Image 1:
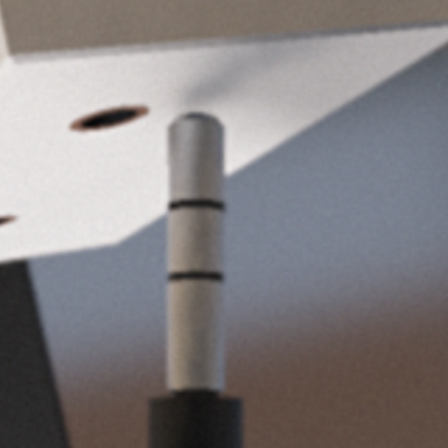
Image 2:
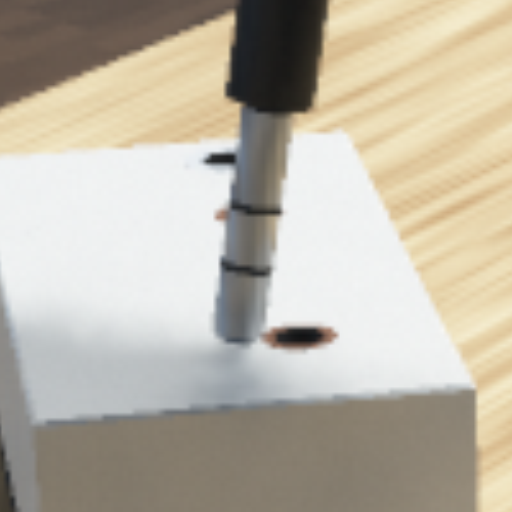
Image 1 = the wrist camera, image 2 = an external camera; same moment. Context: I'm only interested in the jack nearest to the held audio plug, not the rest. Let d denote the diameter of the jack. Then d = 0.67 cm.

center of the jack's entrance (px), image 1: (109, 118)
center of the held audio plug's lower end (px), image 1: (196, 117)
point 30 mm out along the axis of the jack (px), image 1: (167, 392)
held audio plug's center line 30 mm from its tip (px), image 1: (196, 398)
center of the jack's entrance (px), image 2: (299, 337)
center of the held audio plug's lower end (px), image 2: (236, 339)
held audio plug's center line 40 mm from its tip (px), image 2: (280, 19)
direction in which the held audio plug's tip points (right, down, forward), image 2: [-0.17, 0.95, 0.26]
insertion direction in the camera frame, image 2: [0.00, 0.92, 0.38]
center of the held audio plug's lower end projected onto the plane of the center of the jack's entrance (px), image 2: (237, 354)
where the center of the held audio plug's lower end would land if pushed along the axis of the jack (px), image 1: (192, 98)

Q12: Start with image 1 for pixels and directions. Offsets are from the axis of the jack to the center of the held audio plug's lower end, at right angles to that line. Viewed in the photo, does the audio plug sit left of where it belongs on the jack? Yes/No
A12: No

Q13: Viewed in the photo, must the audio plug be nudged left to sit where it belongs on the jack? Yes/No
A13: Yes

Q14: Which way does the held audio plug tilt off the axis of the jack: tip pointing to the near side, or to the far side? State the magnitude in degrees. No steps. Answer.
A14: far side, 1°

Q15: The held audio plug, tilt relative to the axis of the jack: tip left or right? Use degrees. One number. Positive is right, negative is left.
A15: 12

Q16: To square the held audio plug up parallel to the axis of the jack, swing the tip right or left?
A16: left
